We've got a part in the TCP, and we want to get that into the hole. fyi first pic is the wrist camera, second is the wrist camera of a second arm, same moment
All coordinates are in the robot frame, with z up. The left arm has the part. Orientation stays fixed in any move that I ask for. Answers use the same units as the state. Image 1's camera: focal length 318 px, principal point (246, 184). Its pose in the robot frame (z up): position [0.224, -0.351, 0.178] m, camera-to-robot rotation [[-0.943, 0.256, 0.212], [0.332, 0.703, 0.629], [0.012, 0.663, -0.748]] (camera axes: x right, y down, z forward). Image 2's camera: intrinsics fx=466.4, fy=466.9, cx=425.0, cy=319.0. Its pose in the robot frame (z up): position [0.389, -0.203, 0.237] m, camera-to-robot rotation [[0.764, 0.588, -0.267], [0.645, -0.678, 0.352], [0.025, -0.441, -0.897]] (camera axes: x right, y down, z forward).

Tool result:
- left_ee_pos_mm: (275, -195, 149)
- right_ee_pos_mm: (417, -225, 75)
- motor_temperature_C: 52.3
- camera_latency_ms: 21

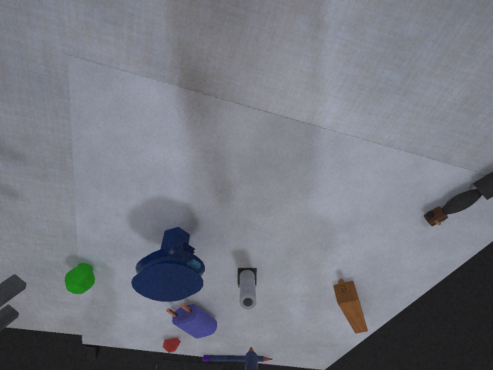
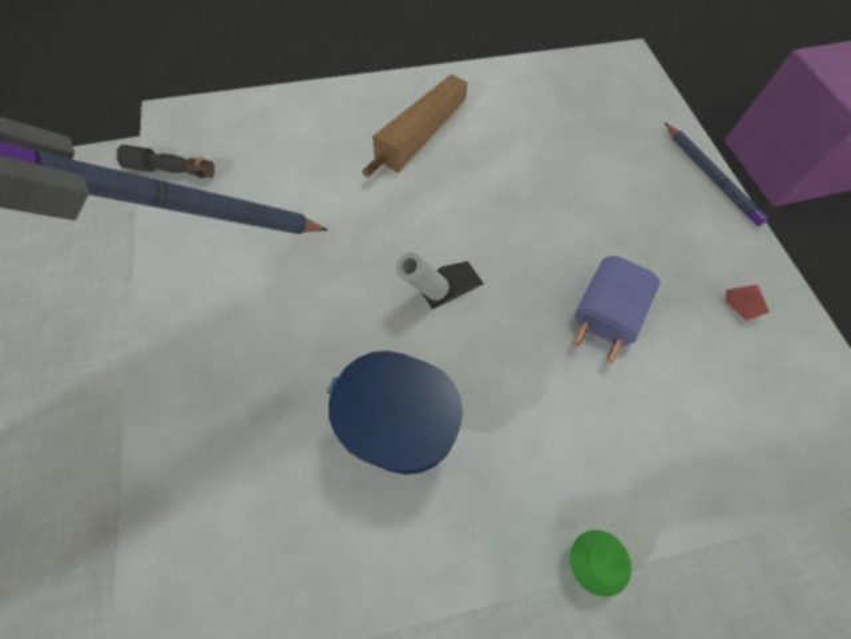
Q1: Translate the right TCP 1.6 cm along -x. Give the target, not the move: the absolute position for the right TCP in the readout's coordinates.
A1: (401, -225, 75)
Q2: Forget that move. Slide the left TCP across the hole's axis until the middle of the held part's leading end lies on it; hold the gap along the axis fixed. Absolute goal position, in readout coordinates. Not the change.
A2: (279, -188, 153)
